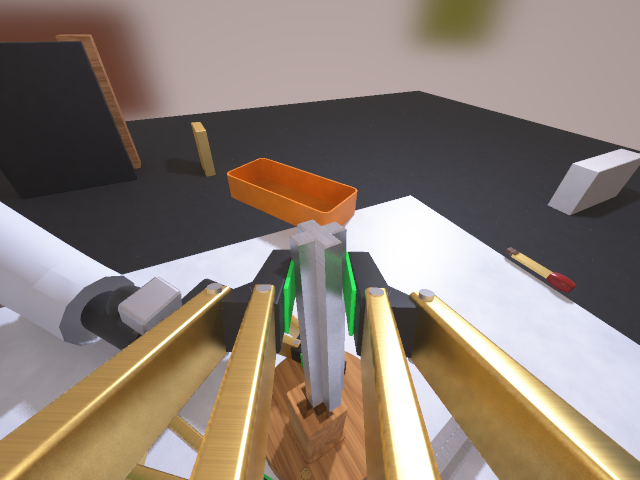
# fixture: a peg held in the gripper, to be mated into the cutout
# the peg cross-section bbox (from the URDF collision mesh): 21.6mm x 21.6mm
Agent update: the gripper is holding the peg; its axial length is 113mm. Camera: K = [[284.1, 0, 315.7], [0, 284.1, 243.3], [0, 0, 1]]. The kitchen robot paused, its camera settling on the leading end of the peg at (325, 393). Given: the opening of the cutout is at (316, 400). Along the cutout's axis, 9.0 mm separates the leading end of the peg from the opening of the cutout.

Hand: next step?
Tilt the peg's back end 4° to the right and 6° toward the viewer, pivoting on its leading end. Move the peg 5 mm to the left and 1 mm toward the viewer. Then guide it straight in.

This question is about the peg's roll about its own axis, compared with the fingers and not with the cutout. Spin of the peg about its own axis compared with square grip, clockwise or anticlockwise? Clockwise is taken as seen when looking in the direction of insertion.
Anticlockwise

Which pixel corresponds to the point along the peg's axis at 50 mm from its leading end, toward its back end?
(323, 338)

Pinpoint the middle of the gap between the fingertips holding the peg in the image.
(320, 269)

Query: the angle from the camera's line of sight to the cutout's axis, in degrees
22°

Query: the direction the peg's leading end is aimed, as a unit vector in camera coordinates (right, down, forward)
[0.04, 0.84, 0.54]

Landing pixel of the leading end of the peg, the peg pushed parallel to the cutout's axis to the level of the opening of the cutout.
(324, 400)

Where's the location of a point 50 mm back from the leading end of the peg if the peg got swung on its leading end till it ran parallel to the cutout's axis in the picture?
(328, 347)
